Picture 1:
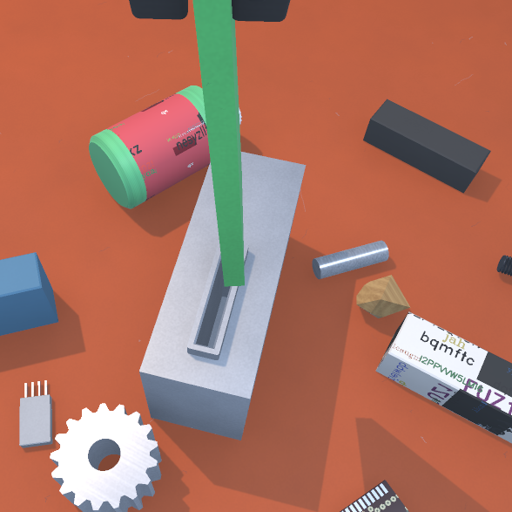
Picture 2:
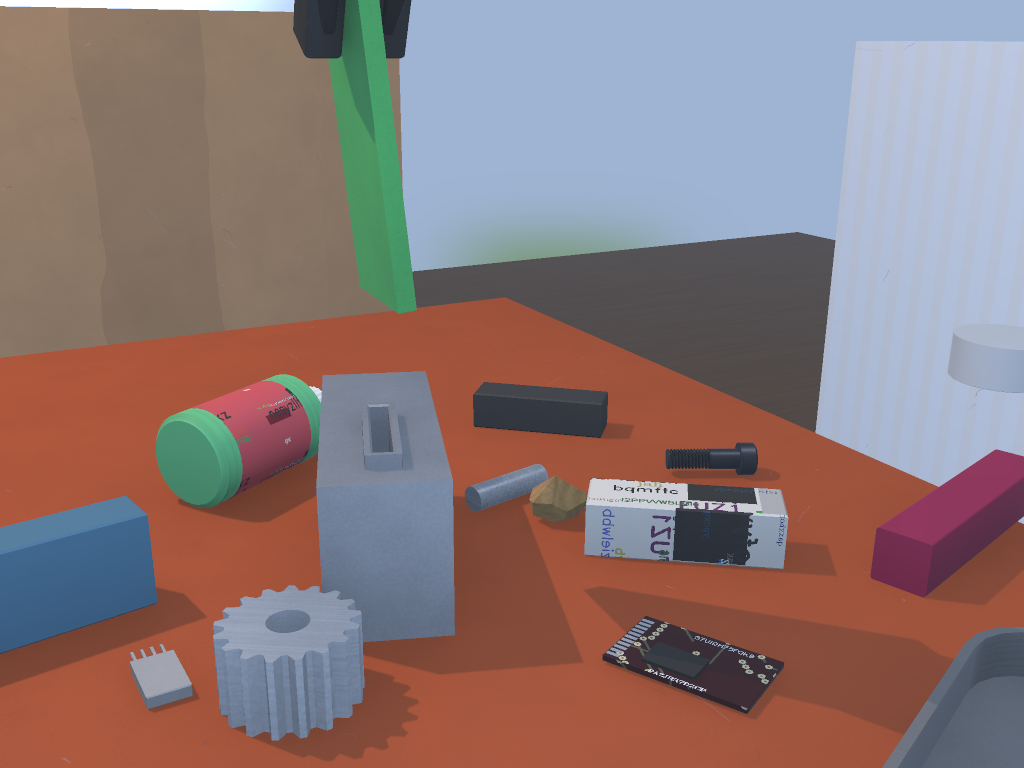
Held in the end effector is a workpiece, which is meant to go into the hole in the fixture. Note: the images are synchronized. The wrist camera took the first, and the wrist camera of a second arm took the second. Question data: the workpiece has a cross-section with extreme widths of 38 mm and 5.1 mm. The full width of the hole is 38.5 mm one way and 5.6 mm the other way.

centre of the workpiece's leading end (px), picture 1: (233, 226)
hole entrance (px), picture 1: (219, 292)
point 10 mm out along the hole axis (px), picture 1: (220, 276)
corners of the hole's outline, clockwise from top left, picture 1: (225, 243), (241, 247), (213, 346), (195, 342)
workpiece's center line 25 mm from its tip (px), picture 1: (228, 159)
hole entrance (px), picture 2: (380, 426)
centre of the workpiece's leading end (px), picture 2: (386, 298)
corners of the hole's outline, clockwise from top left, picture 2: (369, 405), (387, 404), (393, 450), (372, 451)
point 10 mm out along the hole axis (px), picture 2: (379, 393)
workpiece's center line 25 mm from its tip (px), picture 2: (375, 208)
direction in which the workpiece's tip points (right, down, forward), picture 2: [0.09, 0.94, 0.33]
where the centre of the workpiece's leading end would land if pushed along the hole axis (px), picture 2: (391, 426)
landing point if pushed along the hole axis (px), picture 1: (228, 295)
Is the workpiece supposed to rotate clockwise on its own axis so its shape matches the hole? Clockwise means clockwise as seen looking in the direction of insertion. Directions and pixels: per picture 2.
yes
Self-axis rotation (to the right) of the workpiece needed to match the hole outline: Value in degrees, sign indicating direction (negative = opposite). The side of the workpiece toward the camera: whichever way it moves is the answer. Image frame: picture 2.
-14
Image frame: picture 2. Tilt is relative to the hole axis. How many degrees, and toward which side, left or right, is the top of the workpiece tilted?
5 degrees, left
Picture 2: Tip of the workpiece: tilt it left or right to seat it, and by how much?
Left by 5°
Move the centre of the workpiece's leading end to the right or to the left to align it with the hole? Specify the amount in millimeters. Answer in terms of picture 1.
2.9 mm left
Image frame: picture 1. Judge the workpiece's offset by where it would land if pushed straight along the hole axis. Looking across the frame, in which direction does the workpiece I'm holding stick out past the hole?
To the right.
